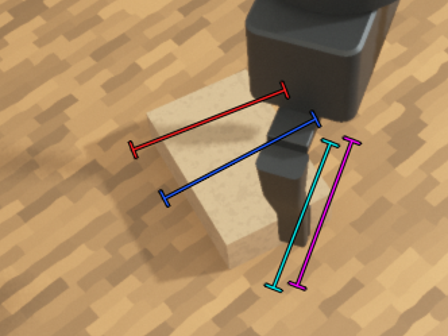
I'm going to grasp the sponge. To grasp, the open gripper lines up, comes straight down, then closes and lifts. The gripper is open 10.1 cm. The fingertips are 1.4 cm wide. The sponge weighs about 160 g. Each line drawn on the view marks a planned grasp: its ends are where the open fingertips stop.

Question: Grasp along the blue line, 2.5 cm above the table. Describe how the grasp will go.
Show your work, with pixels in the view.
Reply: Open fingertips: (164, 198) and (315, 119)
Way in: clear.
The fingers overlap it by 0.4 cm from their tips.
Width at the pads: 6.6 cm
Once gripped, the pads press on it head-on.
Weight: about 160 g
Center of mass: (238, 166), 0.3 cm horizontally from the middle of where it's gripped
The pads can hold that.
Answer: It's held firmly, and lifts cleanly.
